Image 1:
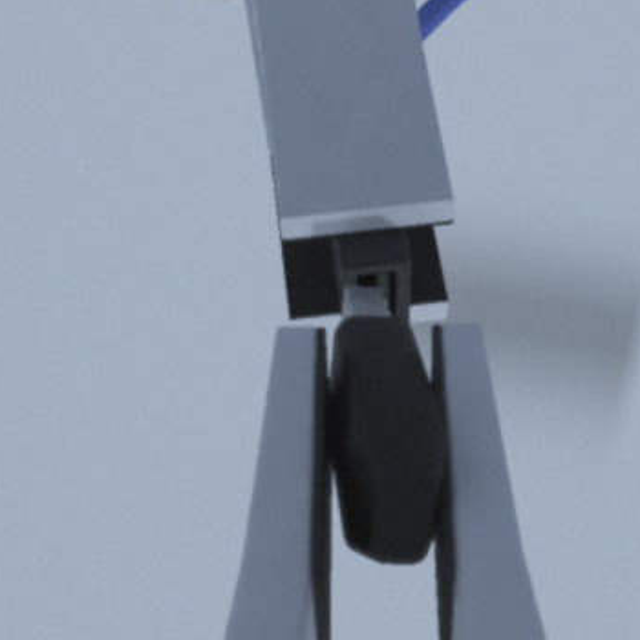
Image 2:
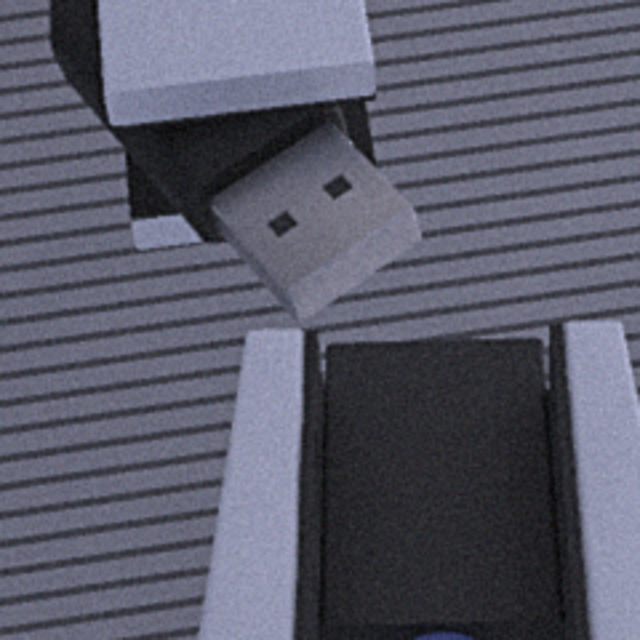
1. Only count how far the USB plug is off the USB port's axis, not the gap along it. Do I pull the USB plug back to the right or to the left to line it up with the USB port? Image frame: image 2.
right

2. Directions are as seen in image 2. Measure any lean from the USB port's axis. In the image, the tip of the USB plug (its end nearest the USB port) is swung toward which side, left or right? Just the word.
right

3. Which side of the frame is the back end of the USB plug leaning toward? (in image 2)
Left

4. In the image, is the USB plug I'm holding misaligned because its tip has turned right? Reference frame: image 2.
Yes

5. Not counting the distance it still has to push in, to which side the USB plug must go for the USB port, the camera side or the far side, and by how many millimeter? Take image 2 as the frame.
To the far side, 3.1 mm.

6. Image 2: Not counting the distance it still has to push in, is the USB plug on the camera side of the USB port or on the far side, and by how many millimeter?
On the camera side, 3.1 mm.

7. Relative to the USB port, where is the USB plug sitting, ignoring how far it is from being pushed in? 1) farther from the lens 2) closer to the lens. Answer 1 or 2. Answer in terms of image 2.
2
